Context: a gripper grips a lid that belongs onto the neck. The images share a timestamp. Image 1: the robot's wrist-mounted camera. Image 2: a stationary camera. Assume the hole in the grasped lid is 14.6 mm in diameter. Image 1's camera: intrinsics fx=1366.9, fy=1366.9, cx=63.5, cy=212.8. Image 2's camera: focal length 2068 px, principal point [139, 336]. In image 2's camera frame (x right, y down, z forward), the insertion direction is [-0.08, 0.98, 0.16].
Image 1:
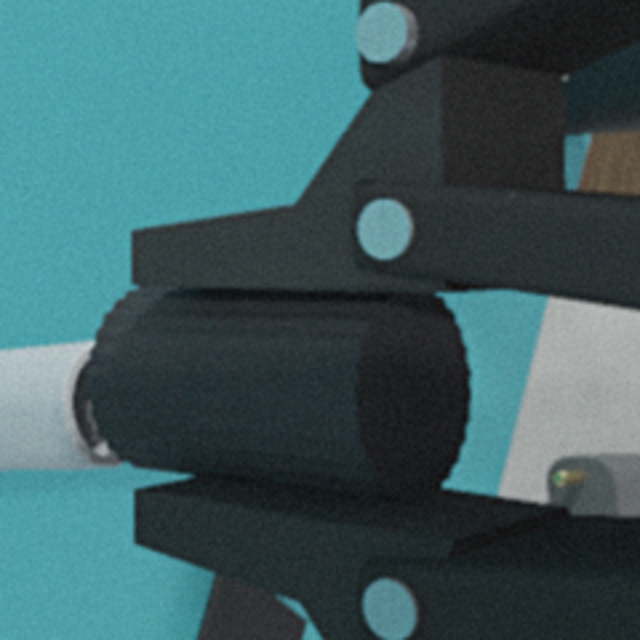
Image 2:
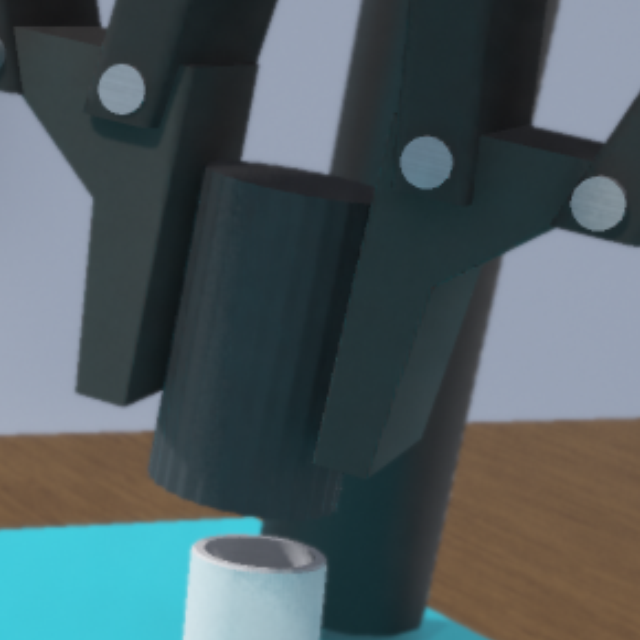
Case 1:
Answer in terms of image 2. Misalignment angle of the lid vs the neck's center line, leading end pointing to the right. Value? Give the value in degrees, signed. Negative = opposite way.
-5
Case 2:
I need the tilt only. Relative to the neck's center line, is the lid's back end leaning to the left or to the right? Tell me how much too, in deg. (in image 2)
right, 5°
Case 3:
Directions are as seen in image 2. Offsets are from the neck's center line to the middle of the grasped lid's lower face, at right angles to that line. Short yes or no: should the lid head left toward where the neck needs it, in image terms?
No
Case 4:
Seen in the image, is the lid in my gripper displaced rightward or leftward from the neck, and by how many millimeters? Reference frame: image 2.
Leftward, 2.3 mm
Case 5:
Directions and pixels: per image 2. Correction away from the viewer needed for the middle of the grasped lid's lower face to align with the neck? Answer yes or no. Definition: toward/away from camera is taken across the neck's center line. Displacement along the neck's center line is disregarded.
no
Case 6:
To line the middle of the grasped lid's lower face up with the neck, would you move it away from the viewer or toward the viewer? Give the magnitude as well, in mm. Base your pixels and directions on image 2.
toward, 1.1 mm
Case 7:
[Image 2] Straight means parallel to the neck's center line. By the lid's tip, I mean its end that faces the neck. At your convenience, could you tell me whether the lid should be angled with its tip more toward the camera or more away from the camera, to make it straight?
Toward
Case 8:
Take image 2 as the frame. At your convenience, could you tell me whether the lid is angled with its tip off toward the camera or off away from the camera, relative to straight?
Away
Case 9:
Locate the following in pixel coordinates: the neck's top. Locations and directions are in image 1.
[108, 403]
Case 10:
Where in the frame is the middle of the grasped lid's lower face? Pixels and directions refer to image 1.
[151, 376]
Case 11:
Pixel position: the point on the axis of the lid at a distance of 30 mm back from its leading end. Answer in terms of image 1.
[408, 392]
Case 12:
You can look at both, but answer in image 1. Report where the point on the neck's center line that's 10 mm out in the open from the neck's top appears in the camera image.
[181, 399]
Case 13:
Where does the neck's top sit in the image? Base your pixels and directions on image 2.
[259, 552]
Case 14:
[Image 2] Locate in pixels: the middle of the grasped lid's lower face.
[242, 487]
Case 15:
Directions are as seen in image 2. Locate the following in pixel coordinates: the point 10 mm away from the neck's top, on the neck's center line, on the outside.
[268, 452]
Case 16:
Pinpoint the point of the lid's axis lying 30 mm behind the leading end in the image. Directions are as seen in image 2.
[300, 189]
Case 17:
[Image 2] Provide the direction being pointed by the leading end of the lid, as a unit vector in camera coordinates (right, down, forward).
[-0.17, 0.96, 0.21]
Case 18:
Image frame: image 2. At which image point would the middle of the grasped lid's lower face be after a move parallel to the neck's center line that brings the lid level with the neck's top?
[236, 546]
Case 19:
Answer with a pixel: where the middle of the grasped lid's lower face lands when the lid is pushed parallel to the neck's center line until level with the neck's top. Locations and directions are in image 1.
[109, 379]
